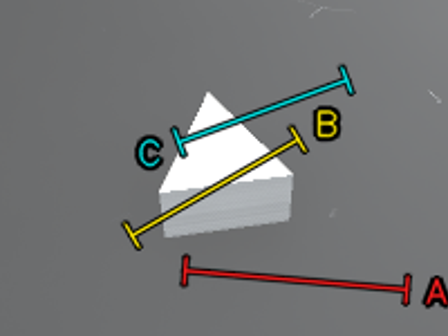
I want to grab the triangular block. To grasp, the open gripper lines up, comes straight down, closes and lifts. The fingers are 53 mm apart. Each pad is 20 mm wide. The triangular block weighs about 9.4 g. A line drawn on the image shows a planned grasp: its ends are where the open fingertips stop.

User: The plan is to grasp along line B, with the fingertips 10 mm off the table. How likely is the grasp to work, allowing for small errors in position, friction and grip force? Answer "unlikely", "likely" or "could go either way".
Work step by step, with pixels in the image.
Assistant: Open fingertips: [132, 235] and [298, 139]
Way in: clear.
The fingers overlap it by 10 mm from their tips.
Width at the pads: 29 mm
Once gripped, the pads press on it head-on.
Weight: about 9.4 g
Center of mass: [220, 174], 4 mm horizontally from the middle of where it's gripped
The pads can hold that.
Answer: likely
